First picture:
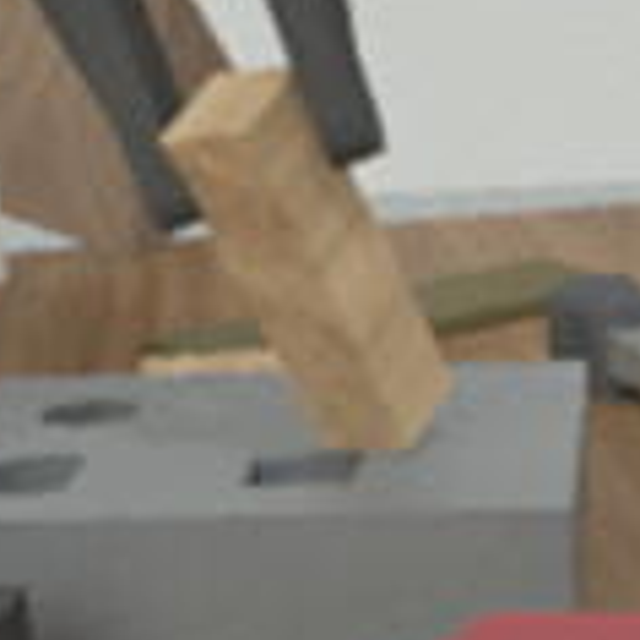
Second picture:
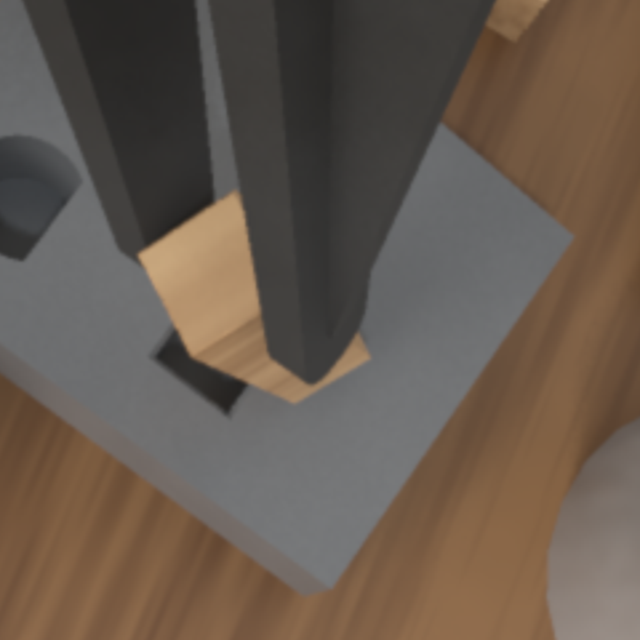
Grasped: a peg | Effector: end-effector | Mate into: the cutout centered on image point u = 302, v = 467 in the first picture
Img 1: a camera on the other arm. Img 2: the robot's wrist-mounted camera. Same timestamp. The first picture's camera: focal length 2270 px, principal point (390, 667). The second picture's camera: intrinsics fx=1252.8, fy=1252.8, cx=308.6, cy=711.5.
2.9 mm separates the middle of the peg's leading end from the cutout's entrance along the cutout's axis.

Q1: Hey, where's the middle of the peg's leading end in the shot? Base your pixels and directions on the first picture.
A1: (391, 418)

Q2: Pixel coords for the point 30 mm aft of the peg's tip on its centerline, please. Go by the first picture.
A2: (266, 172)

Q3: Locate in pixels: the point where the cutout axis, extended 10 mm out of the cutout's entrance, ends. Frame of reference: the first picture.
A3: (294, 369)

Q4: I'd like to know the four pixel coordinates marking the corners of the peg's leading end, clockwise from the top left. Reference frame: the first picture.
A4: (372, 386), (454, 383), (410, 451), (327, 453)

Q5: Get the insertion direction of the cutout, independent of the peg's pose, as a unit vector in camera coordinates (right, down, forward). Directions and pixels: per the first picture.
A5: [0.06, 0.93, 0.37]

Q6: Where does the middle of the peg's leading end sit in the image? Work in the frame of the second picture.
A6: (312, 341)

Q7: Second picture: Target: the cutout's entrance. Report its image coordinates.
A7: (218, 348)

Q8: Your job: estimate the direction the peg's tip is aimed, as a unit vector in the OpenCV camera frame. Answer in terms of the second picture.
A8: [0.24, -0.13, 0.96]

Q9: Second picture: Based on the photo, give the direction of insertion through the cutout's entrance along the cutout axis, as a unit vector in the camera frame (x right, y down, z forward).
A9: [-0.22, -0.03, 0.97]

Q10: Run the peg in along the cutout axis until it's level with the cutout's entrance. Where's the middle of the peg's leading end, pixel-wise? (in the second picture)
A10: (307, 348)

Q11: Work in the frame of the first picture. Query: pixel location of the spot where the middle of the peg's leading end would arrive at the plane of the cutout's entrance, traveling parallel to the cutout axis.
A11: (392, 446)

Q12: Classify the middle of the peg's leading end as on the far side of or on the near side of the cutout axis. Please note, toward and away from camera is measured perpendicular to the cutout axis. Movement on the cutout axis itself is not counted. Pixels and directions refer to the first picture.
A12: Far side

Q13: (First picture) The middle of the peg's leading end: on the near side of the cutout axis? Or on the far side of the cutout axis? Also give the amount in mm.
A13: Far side, 5 mm

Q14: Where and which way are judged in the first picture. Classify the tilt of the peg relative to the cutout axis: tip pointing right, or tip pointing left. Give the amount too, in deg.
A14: Right, 21 degrees

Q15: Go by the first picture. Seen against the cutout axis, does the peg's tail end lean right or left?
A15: Left

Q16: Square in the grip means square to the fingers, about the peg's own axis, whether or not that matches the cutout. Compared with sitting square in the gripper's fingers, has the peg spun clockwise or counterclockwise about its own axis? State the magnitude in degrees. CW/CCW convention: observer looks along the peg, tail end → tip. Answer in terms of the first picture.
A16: Clockwise, 26 degrees

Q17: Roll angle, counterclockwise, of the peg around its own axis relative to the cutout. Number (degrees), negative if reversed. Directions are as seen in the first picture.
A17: -26

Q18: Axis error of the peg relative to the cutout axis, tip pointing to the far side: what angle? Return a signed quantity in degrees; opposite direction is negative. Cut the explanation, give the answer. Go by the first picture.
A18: +18

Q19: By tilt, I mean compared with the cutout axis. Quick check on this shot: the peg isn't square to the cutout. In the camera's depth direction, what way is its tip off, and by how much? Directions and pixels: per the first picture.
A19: Away from the camera, 18°

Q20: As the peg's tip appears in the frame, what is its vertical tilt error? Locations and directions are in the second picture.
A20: Tip tilted up

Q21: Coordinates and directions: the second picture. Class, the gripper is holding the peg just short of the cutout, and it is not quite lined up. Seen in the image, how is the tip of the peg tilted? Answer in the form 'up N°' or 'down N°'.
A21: up 5°

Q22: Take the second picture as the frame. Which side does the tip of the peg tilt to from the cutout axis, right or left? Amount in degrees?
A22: Right, 26 degrees
